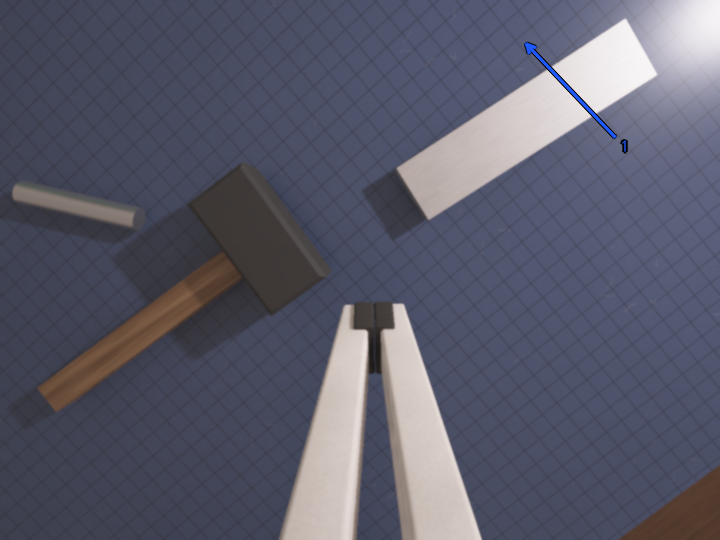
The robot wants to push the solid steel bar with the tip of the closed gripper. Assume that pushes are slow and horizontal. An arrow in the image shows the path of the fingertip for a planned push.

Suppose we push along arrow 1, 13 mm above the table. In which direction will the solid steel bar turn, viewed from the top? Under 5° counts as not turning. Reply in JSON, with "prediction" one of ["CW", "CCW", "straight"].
{"prediction": "CCW"}
